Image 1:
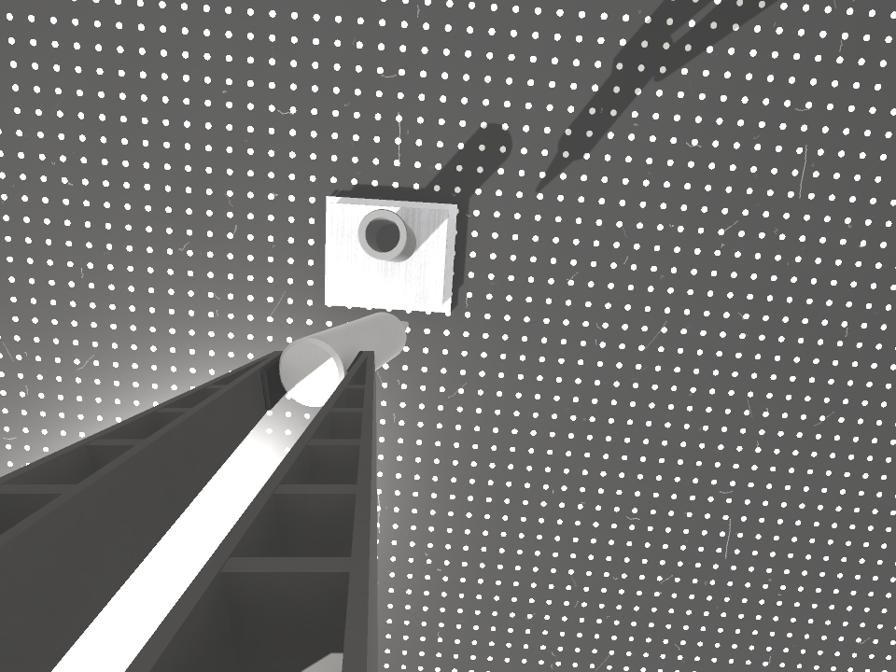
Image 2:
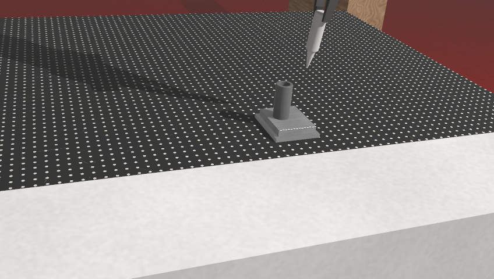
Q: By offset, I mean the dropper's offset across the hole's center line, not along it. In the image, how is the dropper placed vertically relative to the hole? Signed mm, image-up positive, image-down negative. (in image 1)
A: -37.2 mm

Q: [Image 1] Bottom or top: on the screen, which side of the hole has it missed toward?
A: bottom

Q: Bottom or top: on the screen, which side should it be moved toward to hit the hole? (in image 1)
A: top

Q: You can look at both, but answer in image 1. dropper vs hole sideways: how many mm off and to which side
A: 11.2 mm, right

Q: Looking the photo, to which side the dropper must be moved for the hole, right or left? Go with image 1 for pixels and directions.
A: Left

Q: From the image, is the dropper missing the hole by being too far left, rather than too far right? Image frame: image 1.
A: No

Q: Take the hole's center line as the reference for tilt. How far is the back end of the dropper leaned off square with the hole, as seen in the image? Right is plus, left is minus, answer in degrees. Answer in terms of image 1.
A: -11°

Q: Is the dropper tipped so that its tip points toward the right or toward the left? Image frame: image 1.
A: Its tip points toward the right.
